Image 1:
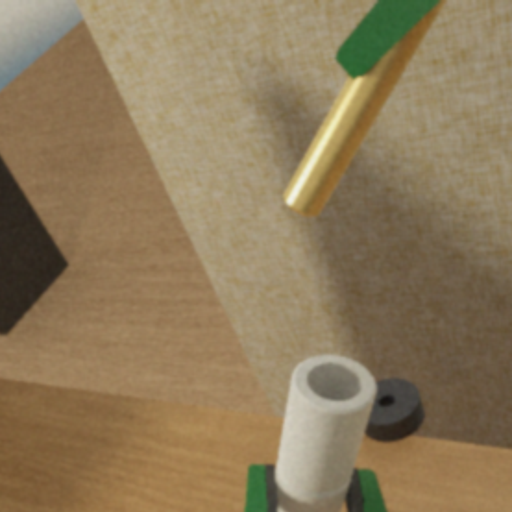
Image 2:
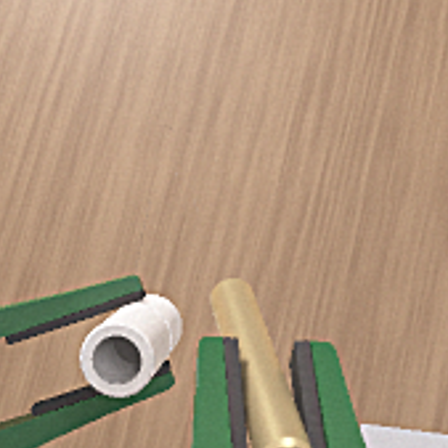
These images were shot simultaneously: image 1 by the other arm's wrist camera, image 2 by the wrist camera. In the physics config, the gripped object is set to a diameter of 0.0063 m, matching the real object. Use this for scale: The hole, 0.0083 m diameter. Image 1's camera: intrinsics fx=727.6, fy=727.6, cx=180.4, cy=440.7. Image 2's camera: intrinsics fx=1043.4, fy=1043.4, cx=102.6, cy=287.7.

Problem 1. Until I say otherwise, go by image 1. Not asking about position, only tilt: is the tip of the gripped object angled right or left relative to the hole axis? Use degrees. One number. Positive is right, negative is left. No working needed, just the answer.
-21

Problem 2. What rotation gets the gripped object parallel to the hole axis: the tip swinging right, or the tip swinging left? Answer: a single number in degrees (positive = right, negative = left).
21

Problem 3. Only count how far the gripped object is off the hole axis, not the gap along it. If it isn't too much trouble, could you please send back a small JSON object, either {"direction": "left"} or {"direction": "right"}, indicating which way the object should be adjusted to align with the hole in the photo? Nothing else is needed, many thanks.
{"direction": "right"}

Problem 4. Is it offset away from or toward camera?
Away

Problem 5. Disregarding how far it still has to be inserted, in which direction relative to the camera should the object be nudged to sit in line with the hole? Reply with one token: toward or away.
toward

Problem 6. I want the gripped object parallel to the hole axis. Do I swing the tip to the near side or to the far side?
Far side

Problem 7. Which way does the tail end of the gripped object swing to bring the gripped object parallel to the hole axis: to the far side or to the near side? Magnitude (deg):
Near side, 11°

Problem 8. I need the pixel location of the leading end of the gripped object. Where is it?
[299, 207]

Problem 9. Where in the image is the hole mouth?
[334, 381]

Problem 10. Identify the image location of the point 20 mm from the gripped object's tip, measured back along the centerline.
[372, 81]

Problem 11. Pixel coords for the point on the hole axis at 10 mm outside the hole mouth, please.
[346, 329]

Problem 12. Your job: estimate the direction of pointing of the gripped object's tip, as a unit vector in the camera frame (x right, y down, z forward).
[-0.40, 0.67, 0.63]

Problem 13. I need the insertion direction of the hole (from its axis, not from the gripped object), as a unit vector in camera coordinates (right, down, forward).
[-0.01, 0.66, 0.75]

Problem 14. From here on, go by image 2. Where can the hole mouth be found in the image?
[116, 360]

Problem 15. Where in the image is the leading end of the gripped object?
[231, 295]

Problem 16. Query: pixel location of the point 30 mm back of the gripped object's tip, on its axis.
[268, 410]

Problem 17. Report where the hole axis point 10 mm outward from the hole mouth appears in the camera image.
[104, 372]

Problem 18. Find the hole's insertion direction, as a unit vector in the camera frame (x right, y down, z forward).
[0.20, -0.12, 0.97]

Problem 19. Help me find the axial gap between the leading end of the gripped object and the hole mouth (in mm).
15 mm

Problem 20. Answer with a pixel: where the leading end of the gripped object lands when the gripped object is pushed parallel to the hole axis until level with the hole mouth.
[238, 283]

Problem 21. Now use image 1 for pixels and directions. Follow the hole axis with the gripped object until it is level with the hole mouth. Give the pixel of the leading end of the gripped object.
[288, 286]

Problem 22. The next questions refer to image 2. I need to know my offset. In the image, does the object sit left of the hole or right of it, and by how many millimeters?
Right of it, 20 mm
